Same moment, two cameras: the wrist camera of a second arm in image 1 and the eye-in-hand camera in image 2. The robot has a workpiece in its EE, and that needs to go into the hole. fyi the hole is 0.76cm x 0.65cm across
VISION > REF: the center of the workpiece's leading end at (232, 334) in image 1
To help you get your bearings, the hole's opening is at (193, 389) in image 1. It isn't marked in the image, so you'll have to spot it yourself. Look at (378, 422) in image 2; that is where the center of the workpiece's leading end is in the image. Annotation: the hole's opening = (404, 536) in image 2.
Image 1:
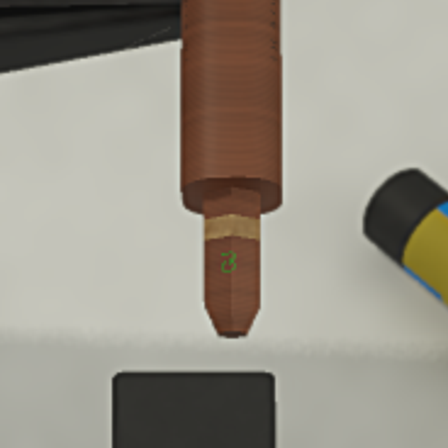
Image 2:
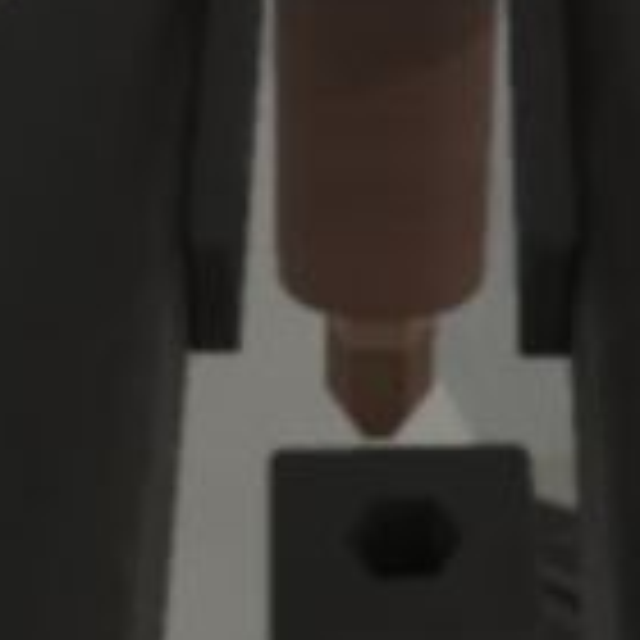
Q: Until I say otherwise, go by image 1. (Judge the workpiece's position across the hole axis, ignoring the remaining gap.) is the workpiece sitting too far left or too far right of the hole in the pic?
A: too far right
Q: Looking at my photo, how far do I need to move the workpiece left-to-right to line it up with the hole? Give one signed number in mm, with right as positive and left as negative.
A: -4.0 mm
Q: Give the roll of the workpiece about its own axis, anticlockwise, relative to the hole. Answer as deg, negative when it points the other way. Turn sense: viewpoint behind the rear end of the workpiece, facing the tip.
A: -3
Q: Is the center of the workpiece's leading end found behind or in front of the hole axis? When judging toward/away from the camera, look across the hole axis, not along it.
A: Behind
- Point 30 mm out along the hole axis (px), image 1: (193, 112)
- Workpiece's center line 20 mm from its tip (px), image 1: (231, 152)
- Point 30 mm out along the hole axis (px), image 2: (413, 193)
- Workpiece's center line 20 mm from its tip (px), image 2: (382, 193)
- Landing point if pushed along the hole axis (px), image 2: (377, 488)
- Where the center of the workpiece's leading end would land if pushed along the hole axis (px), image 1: (232, 392)
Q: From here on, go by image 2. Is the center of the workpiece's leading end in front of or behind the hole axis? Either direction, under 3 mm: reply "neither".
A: Behind
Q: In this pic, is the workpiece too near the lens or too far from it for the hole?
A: Too far
